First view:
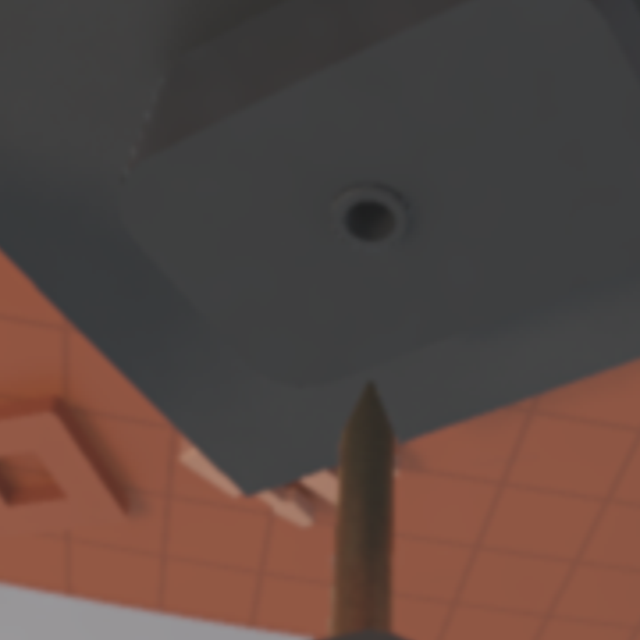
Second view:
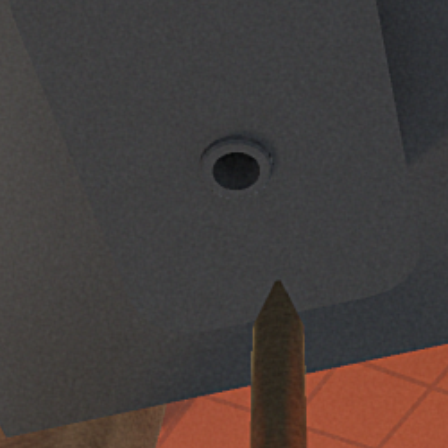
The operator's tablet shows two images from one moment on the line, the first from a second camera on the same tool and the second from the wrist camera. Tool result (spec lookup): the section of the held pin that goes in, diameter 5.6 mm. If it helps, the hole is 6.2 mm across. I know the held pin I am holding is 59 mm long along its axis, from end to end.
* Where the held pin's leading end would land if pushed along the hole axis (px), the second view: (267, 166)

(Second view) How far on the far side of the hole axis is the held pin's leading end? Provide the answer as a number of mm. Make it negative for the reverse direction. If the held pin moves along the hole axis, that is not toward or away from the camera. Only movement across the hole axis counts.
-0.4
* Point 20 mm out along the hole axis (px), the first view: (355, 339)
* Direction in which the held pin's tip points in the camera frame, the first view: [-0.05, -0.65, 0.76]
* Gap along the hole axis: 22.9 mm

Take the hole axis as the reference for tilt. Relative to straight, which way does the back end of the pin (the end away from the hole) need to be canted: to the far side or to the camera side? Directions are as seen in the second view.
Far side

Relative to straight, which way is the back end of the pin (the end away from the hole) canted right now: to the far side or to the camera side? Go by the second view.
Camera side
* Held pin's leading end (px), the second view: (278, 282)
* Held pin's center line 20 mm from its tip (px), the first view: (364, 524)
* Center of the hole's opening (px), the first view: (369, 221)
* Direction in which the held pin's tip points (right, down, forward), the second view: [-0.10, -0.58, 0.81]
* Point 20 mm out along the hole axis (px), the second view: (242, 271)

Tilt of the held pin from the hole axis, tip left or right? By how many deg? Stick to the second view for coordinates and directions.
3.4° right

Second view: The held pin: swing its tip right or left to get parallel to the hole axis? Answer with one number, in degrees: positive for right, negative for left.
-3.4
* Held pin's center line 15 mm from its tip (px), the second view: (278, 370)
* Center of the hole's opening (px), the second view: (236, 171)
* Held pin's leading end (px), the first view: (370, 384)
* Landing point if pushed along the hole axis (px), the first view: (385, 245)

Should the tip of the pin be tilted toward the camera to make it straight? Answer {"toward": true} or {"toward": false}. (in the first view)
{"toward": true}
